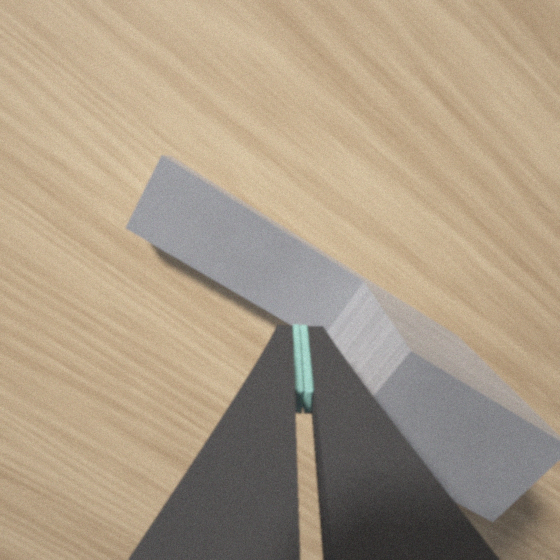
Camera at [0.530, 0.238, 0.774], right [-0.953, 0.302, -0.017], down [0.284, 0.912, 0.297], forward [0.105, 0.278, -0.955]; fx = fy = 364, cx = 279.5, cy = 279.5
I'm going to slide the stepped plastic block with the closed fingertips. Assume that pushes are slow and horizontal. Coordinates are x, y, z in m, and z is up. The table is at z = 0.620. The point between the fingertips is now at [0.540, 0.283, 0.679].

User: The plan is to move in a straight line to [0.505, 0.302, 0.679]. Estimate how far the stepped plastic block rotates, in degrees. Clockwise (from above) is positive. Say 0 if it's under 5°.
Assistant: 13

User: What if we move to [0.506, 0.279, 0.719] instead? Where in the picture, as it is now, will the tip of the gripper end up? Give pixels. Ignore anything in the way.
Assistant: [492, 359]

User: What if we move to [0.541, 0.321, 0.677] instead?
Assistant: [329, 434]
